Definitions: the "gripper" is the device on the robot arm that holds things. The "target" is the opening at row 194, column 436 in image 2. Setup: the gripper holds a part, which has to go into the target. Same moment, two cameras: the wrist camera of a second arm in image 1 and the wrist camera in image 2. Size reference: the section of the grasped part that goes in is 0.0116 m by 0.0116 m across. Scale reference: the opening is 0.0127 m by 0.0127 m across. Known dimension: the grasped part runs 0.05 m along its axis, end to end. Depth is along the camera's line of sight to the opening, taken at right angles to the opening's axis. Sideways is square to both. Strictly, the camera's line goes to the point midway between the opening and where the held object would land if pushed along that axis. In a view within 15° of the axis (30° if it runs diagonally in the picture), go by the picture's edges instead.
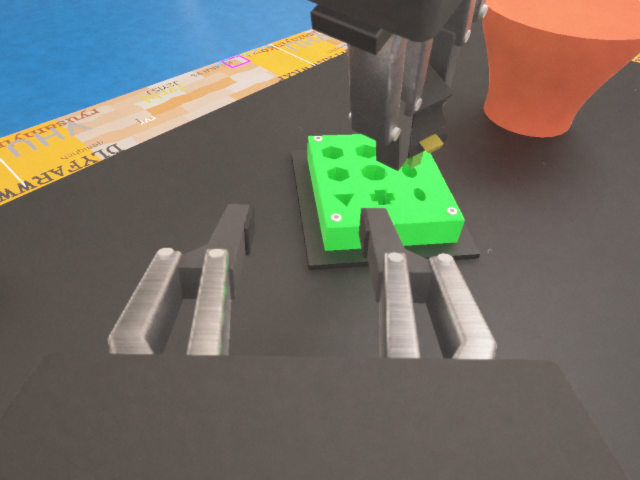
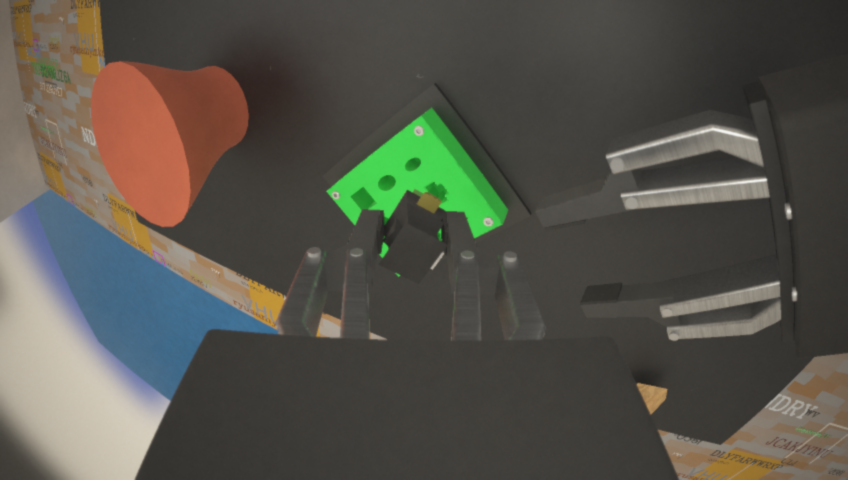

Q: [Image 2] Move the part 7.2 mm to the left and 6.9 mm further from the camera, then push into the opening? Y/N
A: No. That move goes the wrong way. Tilt the part's tail end 15° to the left and 16° further from the camera, pivoting on its leading end. Twist it 19° clockwise, as seen from its tail end. Shift the part 7.2 mm to the right and 6.9 mm further from the camera. Then push it straight in.
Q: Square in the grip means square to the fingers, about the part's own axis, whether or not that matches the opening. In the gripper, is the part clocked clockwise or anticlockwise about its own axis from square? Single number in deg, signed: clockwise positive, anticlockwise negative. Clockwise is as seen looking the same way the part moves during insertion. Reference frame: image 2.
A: +29
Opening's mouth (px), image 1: (382, 196)
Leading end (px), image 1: (409, 158)
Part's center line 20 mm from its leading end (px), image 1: (413, 132)
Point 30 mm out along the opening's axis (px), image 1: (390, 148)
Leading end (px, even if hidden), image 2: (413, 200)
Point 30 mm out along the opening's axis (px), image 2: (416, 221)
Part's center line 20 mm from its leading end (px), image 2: (413, 219)
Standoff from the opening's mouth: 27.0 mm
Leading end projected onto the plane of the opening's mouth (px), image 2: (432, 177)
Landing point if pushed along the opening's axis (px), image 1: (400, 200)
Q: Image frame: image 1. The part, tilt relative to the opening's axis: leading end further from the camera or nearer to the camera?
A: Further
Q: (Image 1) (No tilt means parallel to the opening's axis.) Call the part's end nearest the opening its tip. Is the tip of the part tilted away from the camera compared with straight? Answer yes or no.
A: yes
